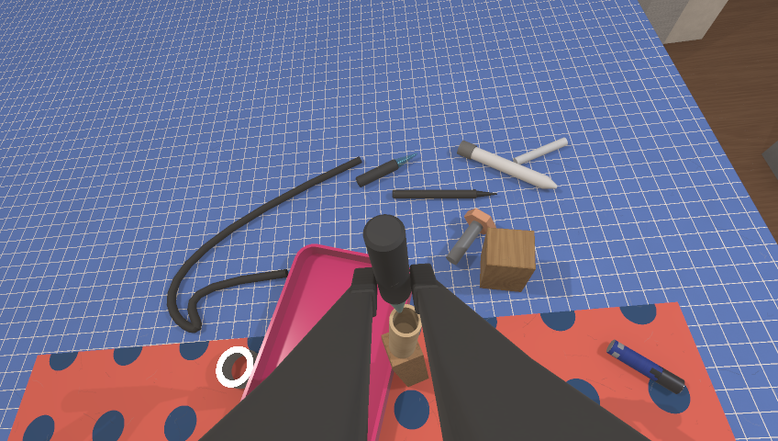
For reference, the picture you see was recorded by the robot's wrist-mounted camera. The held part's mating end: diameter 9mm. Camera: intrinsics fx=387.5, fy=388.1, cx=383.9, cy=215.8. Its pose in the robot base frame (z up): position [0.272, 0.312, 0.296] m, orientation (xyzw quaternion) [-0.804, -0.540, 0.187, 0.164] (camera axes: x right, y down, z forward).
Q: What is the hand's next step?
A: Swing the held part's rear end 5° right, pivoting on its tip. Move the held part 2.7 mm right and 2.8 mm closer to the camera. Then slide it straight in.
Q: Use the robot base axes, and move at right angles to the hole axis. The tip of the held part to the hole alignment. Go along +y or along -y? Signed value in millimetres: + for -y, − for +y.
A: -1.0
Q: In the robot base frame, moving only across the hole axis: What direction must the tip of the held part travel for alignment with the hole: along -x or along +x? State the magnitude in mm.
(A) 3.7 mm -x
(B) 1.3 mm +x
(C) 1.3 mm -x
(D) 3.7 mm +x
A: D
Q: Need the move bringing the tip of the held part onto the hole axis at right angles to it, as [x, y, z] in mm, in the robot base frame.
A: [3.7, 1.0, -0.1]
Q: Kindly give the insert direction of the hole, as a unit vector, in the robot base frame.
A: [0.00, -0.13, -0.99]
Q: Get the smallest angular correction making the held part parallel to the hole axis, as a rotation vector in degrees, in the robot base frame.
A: [-5, 3, 0]
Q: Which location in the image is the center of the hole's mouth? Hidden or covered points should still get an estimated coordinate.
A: [405, 320]
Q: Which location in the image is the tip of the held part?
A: [399, 310]
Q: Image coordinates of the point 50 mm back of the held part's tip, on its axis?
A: [387, 251]
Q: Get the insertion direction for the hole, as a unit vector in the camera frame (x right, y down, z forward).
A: [0.01, 0.51, 0.86]
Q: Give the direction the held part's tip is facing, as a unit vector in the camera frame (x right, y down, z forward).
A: [0.10, 0.52, 0.85]
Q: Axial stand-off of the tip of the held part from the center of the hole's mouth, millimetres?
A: 1.7 mm
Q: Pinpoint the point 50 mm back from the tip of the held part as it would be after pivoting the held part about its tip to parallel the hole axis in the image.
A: [405, 253]
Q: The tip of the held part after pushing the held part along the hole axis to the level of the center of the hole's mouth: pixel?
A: [399, 312]
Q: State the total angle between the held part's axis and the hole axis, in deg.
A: 5°
